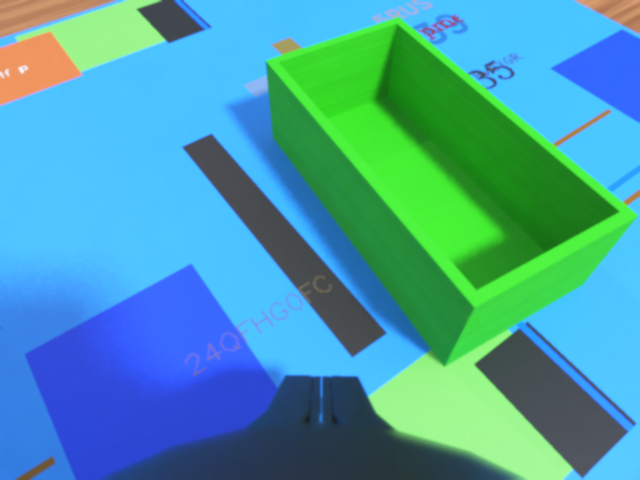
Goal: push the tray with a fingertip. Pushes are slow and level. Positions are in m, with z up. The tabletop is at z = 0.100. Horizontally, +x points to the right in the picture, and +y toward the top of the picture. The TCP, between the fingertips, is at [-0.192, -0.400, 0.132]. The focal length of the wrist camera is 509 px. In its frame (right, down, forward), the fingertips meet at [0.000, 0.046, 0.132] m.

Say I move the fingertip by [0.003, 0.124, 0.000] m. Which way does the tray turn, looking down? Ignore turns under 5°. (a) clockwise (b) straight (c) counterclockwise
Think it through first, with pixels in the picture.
The push goes from [321, 418] to [328, 108].
In the picture, it goes mostly up.
The center of mass is at [416, 177]. Projected to the push's height, it's at [423, 148].
The push's line passes left of the center of mass.
Pushing up, left of the center of mass, turns it clockwise.
Answer: a
